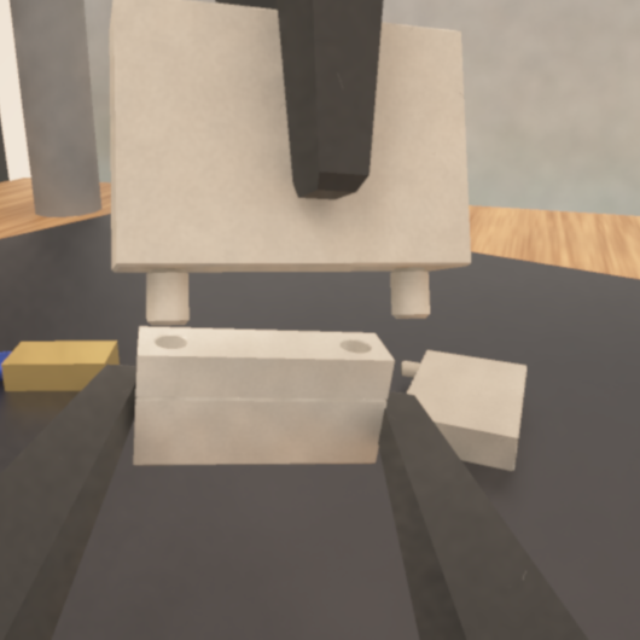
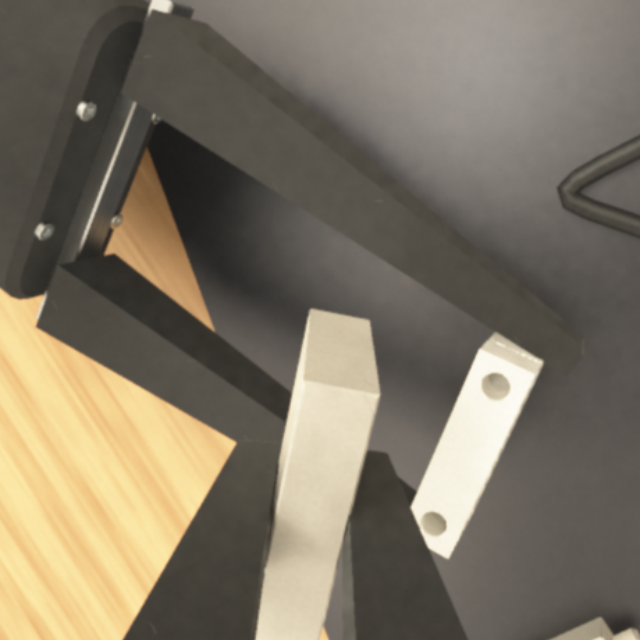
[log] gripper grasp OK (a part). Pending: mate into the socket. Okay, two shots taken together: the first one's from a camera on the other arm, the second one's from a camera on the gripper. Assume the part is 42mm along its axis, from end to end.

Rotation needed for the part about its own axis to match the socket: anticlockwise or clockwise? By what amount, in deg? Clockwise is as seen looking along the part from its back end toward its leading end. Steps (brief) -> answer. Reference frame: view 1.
Across its leading end, its midline runs from (147, 325) to (426, 317)
Matched to the socket, that would run from (147, 325) to (434, 317)
So it's rolled about 7° anticlockwise
So: 7 deg clockwise
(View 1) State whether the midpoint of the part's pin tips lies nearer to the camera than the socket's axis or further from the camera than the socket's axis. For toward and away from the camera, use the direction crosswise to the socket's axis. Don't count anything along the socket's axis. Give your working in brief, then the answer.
View 1: leading end at (296, 321), socket at (265, 343)
View 2: leading end at (314, 416), socket at (463, 458)
Let g be the gap along the axis, d the offset away from view 1's camera, and s the offset to the right in view 1
s ≈ 4.6 mm
In view 1 it looks 3.6 mm out along the axis: 0.9 g + 0.43 d - 0.01 s = 3.6
In view 2 it looks -29.3 mm across the axis (right is positive): 1.0 d - 0.08 s = -29.3
Solving: g = 17.9 mm, d = -28.9 mm
So: Nearer
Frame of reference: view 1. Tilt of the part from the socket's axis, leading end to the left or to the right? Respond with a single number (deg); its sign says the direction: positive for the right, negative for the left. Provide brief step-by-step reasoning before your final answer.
Leading end at (296, 321)
10 mm back along its center line: (294, 251)
If it were straight, that would be at (304, 254)
The difference has a component of 10.3 px to the left
At about 7.2 px/mm, that's 10.3 / 7.2 = 1.4 mm
Its back end leans asin(1.4 / 10) = 8° that way, so its leading end points to the right
So: 8
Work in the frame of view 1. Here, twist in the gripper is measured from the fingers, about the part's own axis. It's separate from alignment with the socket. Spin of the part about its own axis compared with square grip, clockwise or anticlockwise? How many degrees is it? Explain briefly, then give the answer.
Across its leading end, its midline runs from (147, 325) to (426, 317)
Square in the fingers, that would run from (150, 325) to (418, 317)
So it's rolled about 6° clockwise
So: 6 deg clockwise
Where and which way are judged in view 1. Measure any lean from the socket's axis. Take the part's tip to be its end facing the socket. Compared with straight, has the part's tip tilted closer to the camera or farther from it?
Closer to the camera.
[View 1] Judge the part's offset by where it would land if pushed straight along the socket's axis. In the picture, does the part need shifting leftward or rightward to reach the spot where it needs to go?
It needs shifting leftward.
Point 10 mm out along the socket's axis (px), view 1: (270, 295)
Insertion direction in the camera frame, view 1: [-0.10, 0.94, 0.34]
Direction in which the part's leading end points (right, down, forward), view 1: [0.02, 1.00, -0.06]
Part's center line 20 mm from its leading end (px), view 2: (311, 465)
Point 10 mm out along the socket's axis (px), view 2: (451, 476)
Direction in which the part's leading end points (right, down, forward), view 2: [0.00, -0.33, 0.95]
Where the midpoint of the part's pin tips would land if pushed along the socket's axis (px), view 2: (348, 391)
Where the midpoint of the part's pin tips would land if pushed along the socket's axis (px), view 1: (282, 429)
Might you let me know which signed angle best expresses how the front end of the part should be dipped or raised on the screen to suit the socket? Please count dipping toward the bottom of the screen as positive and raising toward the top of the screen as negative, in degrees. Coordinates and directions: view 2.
+5°
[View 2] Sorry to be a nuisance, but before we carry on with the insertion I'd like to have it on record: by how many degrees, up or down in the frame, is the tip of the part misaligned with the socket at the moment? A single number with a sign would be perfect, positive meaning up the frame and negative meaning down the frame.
+5°
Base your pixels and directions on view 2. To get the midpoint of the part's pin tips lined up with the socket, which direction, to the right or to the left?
Right
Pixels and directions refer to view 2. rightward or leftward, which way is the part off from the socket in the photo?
leftward
